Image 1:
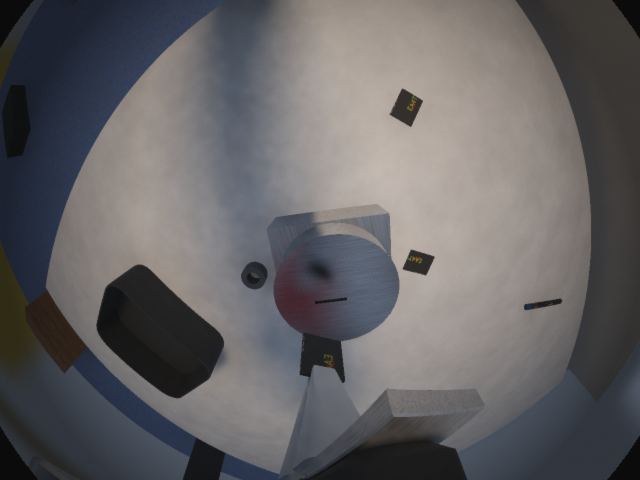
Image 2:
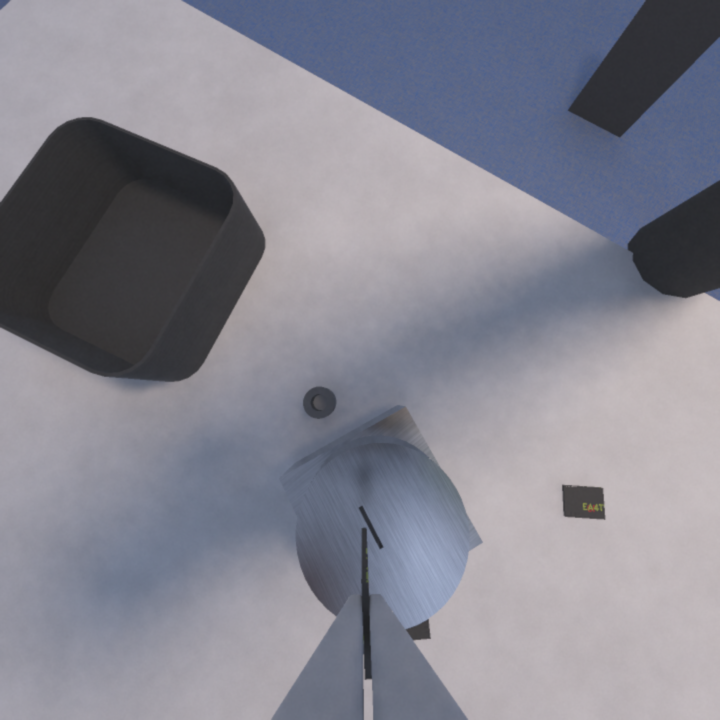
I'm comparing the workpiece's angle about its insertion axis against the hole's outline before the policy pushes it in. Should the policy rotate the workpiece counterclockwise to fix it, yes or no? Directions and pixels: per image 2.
Yes.

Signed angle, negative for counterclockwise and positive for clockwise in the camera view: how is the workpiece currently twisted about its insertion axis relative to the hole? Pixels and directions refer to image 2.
26.6°

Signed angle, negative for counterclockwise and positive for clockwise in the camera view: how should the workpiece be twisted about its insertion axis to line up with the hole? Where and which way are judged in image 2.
-26.6°

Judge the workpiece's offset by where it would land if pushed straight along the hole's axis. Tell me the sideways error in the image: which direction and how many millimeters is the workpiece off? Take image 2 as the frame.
Left, 3 mm

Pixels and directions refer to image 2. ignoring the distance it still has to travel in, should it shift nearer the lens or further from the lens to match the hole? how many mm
further from the lens, 6 mm

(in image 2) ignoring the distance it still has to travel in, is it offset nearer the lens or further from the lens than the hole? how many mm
nearer the lens, 6 mm

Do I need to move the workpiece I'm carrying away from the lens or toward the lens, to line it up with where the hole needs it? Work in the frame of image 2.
I need to move it away from the lens.
